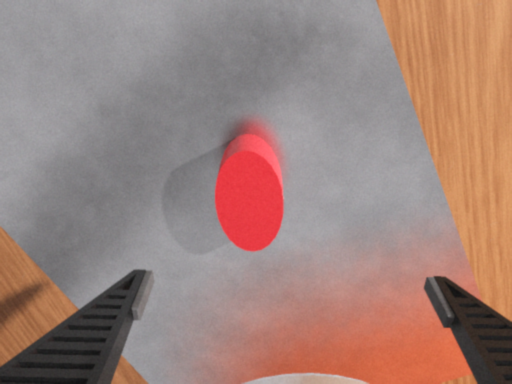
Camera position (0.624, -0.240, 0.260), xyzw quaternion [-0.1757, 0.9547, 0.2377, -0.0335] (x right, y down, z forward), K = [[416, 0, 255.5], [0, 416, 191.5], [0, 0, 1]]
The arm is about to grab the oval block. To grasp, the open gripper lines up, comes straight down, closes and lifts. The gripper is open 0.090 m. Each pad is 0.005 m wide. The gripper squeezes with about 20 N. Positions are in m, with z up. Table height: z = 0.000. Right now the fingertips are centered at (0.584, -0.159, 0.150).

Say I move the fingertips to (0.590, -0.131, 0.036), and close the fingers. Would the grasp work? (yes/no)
no

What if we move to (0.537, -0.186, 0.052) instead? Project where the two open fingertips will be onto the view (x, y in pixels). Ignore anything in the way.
(296, 144) and (466, 148)

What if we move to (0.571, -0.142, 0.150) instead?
(176, 320) and (429, 327)

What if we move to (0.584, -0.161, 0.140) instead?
(160, 252) and (415, 258)

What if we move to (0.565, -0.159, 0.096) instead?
(222, 211) and (420, 215)

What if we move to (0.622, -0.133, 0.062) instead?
(112, 185) and (280, 188)

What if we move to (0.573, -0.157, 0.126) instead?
(195, 247) and (426, 252)

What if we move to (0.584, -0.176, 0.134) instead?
(177, 208) and (434, 213)
